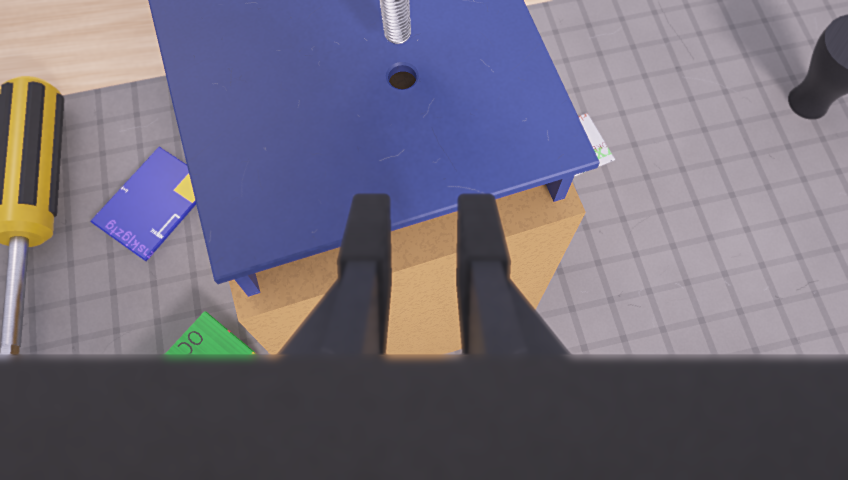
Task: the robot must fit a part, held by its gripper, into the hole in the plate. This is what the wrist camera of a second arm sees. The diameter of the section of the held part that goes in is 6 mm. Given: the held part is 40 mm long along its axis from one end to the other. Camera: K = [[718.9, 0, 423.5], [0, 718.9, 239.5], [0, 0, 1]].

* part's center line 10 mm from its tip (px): (394, 4)
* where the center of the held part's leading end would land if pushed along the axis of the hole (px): (399, 55)
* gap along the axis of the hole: 8.4 mm
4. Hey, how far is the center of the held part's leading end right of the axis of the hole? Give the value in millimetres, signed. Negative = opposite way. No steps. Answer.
-0.4
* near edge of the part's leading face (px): (398, 44)
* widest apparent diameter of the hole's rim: 28 px
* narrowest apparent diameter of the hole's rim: 24 px
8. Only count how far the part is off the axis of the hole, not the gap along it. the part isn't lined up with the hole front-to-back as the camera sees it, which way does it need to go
forward, toward the camera
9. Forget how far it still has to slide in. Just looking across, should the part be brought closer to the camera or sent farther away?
closer
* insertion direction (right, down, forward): [0.00, 0.36, 0.93]
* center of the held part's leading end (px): (397, 32)
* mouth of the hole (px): (402, 75)
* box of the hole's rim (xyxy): [388, 63, 416, 87]
